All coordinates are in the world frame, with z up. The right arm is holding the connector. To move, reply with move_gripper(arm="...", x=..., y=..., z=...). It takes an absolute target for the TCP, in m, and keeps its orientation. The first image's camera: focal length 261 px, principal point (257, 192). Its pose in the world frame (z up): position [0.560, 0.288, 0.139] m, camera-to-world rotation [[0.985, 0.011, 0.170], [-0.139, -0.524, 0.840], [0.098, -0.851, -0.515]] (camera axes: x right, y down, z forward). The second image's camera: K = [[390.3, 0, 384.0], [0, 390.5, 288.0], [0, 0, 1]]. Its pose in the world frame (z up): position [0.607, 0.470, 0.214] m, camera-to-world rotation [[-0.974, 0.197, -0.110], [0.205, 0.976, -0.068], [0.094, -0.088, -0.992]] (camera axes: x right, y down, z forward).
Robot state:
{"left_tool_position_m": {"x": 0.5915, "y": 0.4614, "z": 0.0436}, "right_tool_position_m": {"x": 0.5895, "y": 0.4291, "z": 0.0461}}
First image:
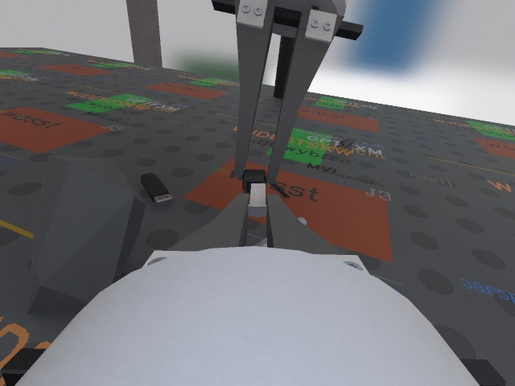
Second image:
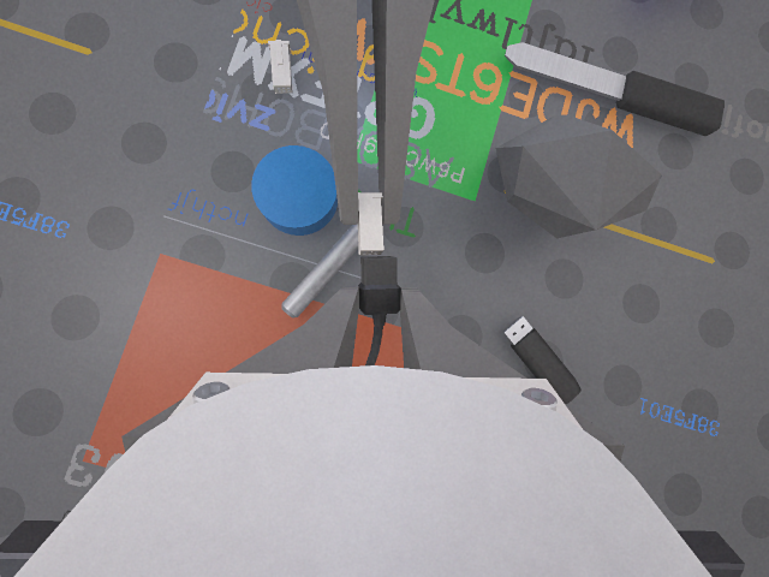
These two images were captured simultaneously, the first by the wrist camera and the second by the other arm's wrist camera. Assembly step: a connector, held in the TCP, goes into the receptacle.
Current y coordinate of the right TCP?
0.4291 m
